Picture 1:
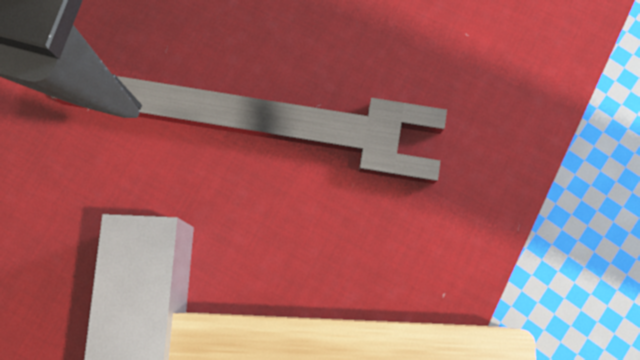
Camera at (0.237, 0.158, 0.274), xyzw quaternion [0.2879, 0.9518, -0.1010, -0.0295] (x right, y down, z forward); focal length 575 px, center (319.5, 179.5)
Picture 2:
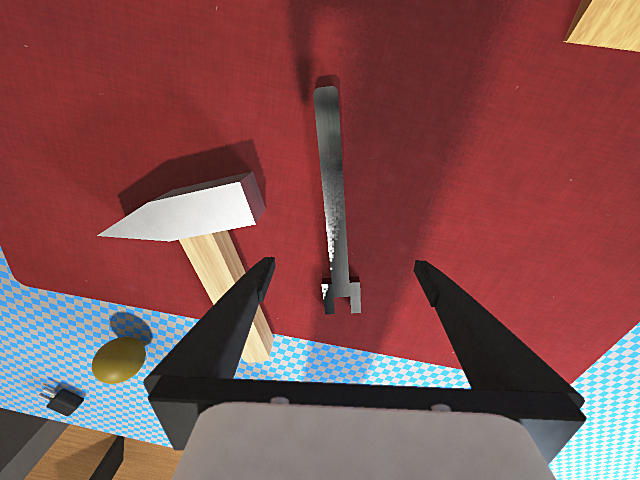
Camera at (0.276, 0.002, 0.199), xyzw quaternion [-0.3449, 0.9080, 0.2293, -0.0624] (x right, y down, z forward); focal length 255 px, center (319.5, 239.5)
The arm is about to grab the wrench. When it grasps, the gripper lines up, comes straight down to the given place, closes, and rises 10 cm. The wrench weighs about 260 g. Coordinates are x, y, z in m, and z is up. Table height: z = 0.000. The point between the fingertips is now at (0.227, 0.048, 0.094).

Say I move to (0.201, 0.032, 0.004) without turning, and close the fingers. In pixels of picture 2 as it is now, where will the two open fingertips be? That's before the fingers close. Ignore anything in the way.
(334, 207) and (418, 209)

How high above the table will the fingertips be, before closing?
0.004 m

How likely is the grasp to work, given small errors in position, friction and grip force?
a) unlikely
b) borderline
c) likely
a
